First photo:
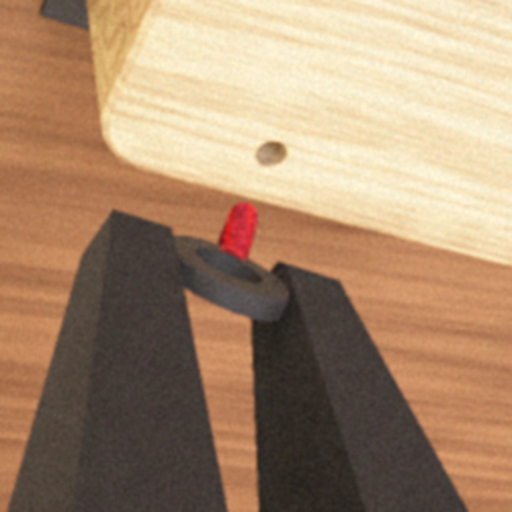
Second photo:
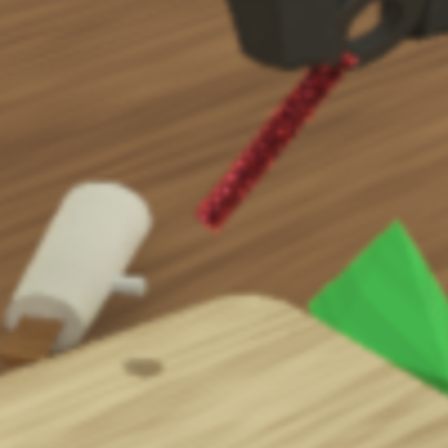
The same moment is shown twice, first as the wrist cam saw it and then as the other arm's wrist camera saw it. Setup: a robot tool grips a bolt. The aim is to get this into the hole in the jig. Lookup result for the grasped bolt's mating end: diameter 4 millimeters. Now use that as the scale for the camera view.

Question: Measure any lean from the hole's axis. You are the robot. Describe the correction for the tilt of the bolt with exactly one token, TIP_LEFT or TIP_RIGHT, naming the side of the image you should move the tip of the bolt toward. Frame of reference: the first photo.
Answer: TIP_LEFT

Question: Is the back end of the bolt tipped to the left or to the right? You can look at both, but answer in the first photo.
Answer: left

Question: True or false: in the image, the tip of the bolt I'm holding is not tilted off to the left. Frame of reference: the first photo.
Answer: True

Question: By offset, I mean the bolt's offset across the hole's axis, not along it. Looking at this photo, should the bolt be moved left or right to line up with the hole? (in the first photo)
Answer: It should be moved right.

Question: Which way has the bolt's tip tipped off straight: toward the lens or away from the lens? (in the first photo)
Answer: Away from the lens, by 32°.

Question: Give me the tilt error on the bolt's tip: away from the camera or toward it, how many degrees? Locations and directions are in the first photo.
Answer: Away from the camera, 32°

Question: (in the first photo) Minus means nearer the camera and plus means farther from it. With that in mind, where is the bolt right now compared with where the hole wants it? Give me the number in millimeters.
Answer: -5.9 mm

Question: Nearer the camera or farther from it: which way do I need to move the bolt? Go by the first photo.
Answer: Farther from it.
